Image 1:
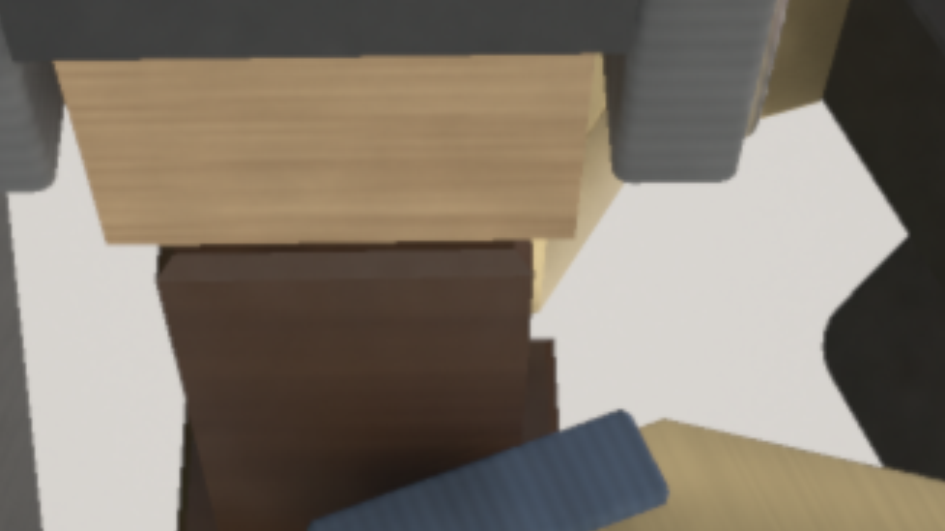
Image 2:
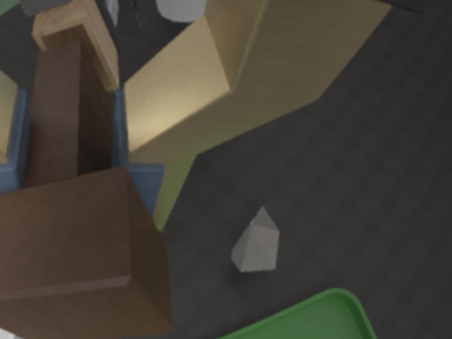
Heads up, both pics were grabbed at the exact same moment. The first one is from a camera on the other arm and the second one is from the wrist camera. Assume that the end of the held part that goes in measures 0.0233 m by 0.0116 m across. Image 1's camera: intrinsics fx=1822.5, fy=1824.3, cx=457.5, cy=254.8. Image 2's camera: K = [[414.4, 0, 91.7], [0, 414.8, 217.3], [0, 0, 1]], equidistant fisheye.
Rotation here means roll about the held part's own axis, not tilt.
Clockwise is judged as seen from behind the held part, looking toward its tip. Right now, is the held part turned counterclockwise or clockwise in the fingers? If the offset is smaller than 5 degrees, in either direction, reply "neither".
Counterclockwise

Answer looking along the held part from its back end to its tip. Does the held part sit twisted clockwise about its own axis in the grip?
No

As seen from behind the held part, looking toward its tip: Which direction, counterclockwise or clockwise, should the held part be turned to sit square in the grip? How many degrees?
20.8 degrees clockwise
